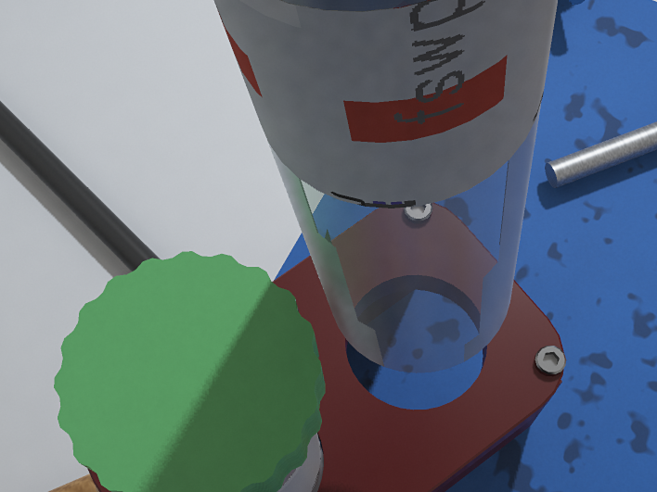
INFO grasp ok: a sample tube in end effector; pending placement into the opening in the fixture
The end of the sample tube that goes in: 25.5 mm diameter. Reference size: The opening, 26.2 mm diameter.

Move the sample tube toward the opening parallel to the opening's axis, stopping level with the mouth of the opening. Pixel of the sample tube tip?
(410, 367)
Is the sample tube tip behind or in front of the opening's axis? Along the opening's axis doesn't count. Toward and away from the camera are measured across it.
in front
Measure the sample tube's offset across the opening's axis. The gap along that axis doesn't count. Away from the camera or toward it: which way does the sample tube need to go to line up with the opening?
away
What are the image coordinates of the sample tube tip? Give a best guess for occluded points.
(419, 288)
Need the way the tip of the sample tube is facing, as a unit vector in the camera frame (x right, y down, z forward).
[0.13, 0.32, 0.94]
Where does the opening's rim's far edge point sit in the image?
(423, 275)
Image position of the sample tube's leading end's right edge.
(501, 295)
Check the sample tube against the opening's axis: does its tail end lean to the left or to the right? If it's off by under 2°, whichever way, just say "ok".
left
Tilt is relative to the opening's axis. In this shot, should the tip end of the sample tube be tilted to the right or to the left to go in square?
It should be tilted to the left.
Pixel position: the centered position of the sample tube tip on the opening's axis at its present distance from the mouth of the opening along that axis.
(426, 255)
